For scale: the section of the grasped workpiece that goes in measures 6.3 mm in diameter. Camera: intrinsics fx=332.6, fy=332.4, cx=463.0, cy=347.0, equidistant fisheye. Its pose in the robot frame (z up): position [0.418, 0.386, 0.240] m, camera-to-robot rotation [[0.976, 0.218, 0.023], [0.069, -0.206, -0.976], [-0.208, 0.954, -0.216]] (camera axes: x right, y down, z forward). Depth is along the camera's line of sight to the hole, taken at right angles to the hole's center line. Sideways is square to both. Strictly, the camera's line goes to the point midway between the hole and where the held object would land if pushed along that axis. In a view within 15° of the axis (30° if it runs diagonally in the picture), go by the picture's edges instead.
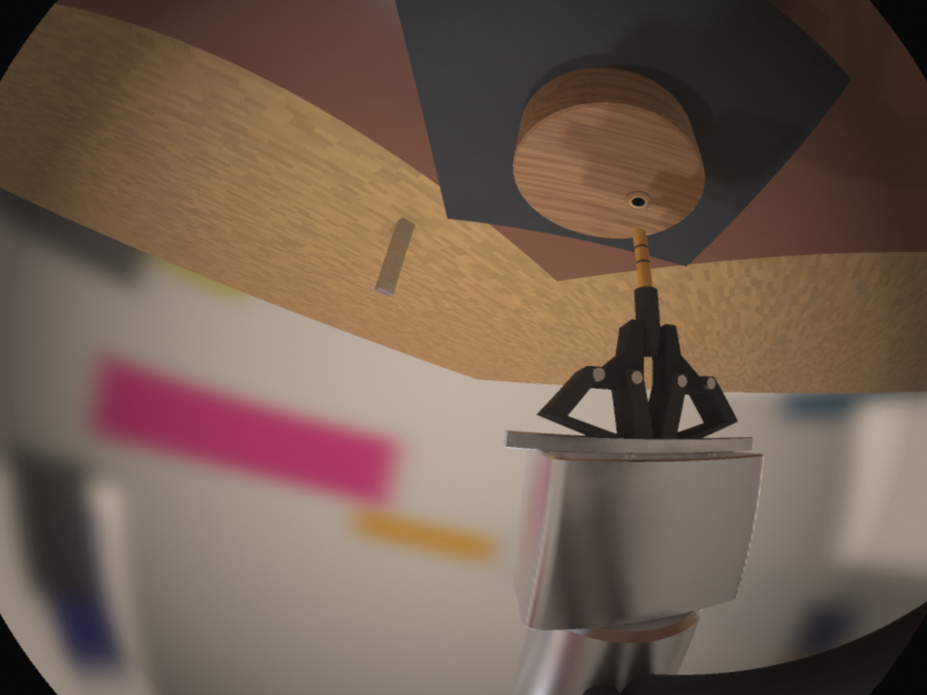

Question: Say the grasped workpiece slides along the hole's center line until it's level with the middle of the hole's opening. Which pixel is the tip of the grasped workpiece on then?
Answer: (637, 201)
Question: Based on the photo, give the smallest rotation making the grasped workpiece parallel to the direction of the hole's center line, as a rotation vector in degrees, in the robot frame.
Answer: [0, -6, 0]
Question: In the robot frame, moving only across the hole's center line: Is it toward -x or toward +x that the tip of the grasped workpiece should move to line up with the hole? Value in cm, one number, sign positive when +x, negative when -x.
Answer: +0.06
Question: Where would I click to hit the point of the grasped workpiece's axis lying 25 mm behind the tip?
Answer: (644, 280)
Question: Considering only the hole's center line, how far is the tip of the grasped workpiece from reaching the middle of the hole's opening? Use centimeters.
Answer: 1.79 cm
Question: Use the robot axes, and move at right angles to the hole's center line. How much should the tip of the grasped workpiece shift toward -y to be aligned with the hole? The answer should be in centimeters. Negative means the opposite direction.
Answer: -0.01
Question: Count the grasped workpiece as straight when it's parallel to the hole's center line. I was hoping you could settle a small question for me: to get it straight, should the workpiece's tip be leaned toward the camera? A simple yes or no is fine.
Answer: No
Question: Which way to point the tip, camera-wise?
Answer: Away from the camera.
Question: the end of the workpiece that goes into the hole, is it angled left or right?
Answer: left
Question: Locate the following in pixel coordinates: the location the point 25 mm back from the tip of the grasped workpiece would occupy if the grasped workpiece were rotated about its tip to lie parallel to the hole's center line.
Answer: (639, 279)
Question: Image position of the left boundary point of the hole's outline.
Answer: (631, 202)
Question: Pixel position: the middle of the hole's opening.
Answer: (638, 202)
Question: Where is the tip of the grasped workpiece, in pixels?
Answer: (639, 231)
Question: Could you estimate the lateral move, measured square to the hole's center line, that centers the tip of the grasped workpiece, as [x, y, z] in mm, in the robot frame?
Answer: [0.6, 0.1, 0.0]
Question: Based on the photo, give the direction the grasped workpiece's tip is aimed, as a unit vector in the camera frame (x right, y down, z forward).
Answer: [0.11, -0.97, 0.21]
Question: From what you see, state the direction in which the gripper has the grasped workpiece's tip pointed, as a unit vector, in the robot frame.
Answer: [-0.10, 0.00, -0.99]
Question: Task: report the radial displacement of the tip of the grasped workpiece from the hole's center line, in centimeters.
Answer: 0.06 cm
